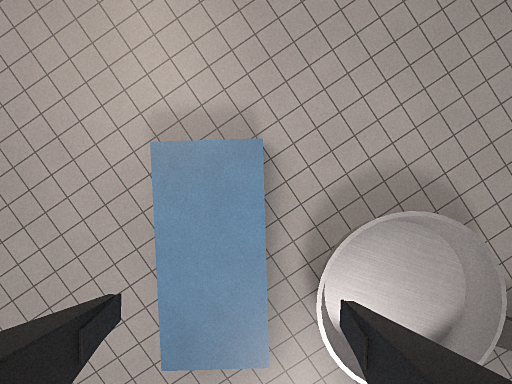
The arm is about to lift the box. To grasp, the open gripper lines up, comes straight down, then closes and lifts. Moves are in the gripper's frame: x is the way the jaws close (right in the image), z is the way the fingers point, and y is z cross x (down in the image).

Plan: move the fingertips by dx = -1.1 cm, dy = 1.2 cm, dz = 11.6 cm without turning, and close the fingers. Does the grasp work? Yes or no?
No

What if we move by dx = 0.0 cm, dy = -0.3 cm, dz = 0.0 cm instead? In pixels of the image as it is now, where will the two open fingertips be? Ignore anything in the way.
(121, 299) and (340, 305)

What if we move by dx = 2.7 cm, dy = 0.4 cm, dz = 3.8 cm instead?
(194, 289) and (371, 294)

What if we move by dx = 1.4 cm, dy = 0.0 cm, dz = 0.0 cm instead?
(151, 306) and (369, 312)
